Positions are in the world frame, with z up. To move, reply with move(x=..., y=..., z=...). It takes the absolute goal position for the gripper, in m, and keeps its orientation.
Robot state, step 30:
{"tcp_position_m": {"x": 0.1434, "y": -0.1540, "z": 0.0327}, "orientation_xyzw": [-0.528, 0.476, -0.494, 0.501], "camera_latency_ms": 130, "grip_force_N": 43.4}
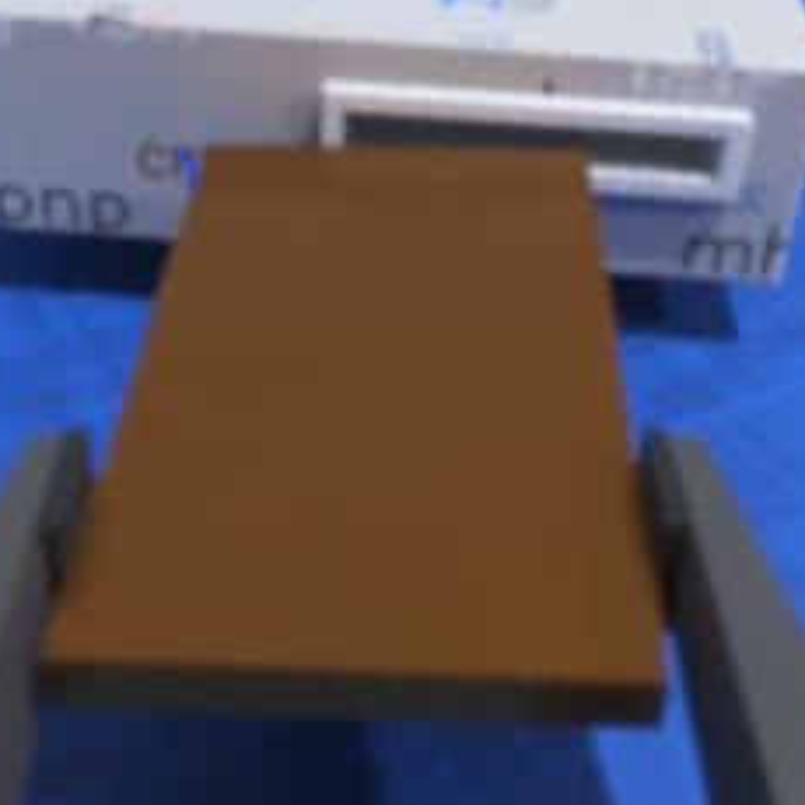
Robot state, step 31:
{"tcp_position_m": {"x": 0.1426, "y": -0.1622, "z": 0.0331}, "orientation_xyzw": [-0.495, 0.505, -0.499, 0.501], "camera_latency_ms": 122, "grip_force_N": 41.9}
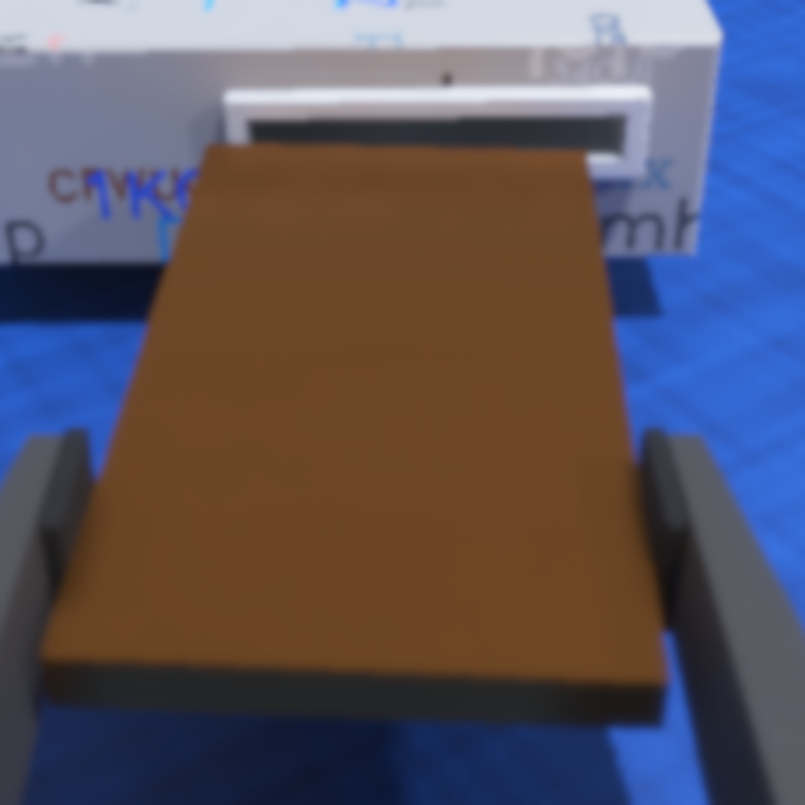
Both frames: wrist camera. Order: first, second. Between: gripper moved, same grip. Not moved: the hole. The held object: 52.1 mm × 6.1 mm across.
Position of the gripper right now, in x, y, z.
{"x": 0.1426, "y": -0.1622, "z": 0.0331}
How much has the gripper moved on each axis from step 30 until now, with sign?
{"x": -0.0008, "y": -0.0082, "z": 0.0004}
